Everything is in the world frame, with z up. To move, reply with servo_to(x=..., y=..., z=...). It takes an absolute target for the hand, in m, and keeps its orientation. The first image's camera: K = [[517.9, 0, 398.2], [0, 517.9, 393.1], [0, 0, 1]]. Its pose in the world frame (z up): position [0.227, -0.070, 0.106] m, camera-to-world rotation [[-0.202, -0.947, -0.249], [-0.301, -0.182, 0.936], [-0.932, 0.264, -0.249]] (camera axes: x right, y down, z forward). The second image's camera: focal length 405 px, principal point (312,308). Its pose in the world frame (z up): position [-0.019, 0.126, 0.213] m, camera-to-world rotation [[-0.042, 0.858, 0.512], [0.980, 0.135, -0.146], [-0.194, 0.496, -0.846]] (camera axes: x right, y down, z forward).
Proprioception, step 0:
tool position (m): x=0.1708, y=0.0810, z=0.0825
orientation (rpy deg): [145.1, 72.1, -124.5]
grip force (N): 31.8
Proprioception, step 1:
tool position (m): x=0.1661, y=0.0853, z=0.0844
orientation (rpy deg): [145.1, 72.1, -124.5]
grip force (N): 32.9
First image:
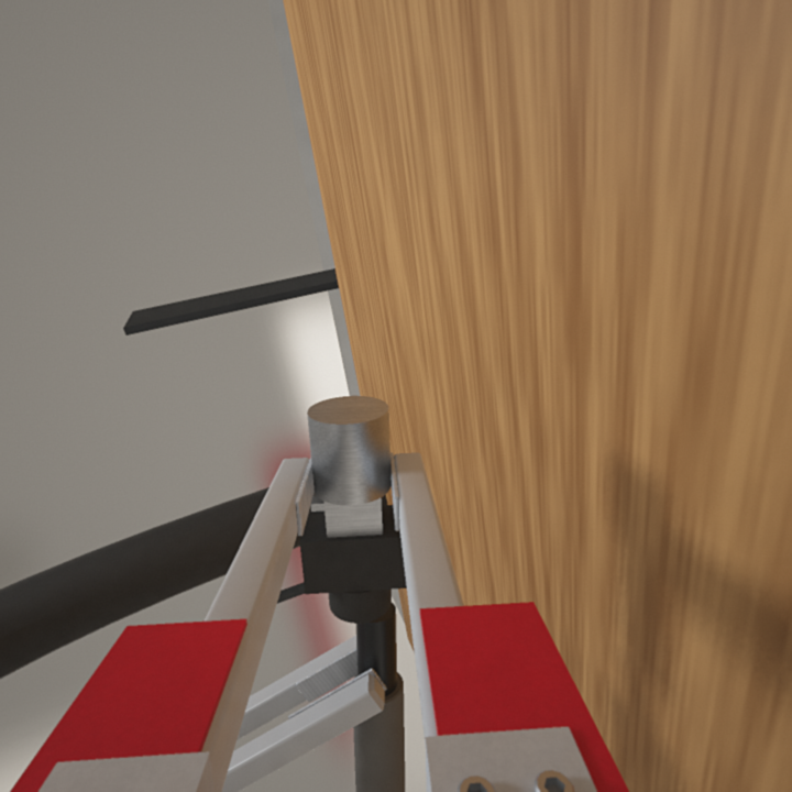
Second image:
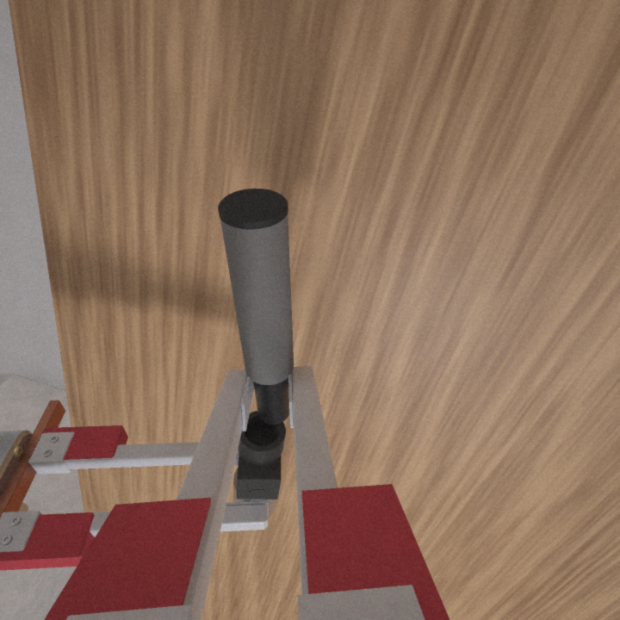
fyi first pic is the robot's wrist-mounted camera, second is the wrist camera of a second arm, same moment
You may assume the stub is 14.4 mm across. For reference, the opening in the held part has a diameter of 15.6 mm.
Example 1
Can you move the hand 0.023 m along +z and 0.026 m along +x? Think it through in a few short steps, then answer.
Now at x=0.1661, y=0.0853, z=0.0844
Move by x=0.0260, y=0.0000, z=0.0230
x: 0.1661 + 0.0260 = 0.1921
y: 0.0853 + 0.0000 = 0.0853
z: 0.0844 + 0.0230 = 0.1074
Answer: servo_to(x=0.1921, y=0.0853, z=0.1074)

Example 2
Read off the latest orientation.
[145.1, 72.1, -124.5]

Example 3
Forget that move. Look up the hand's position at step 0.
x=0.1708, y=0.0810, z=0.0825

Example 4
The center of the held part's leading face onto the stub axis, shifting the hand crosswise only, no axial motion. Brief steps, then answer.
Now at x=0.1661, y=0.0853, z=0.0844
Move by x=-0.0012, y=0.0042, z=-0.0061
x: 0.1661 - 0.0012 = 0.1649
y: 0.0853 + 0.0042 = 0.0895
z: 0.0844 - 0.0061 = 0.0783
Answer: servo_to(x=0.1649, y=0.0895, z=0.0783)
